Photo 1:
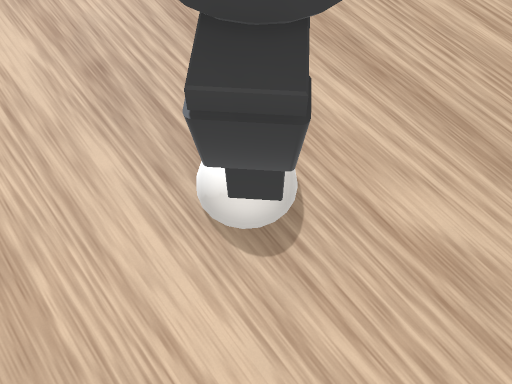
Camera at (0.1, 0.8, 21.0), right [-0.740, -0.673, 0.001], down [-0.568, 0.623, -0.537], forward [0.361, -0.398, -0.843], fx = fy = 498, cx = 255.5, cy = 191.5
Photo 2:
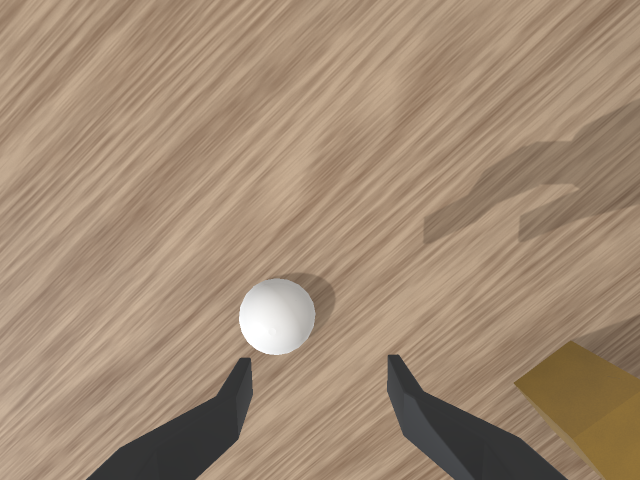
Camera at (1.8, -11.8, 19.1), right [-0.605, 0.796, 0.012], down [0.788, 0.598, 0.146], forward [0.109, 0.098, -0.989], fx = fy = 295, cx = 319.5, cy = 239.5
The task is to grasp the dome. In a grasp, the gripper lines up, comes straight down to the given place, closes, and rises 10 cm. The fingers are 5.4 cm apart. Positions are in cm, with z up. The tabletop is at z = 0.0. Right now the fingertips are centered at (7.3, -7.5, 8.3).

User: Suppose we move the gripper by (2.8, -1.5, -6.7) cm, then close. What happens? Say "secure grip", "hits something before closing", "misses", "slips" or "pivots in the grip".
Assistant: slips
